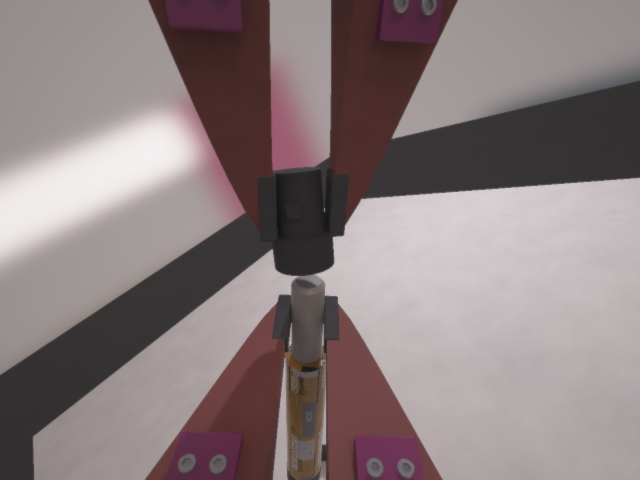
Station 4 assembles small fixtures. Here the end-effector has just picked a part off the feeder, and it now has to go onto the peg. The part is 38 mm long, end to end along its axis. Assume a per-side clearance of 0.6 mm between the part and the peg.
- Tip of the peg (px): (308, 280)
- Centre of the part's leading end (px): (304, 264)
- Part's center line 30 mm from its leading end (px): (297, 191)
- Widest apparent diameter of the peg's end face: 26 px
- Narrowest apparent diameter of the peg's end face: 15 px
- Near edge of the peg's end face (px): (308, 288)
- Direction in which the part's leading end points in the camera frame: [0.08, 0.95, 0.30]
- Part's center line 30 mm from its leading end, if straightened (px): (306, 194)
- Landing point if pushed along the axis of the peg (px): (304, 281)
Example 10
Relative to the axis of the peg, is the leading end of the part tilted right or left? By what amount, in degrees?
Right, 6.2 degrees
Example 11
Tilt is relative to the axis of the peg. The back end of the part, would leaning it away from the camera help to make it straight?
No
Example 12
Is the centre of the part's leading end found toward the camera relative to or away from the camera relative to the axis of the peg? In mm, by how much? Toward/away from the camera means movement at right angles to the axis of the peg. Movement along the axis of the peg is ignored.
0 mm
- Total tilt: 12.3 degrees
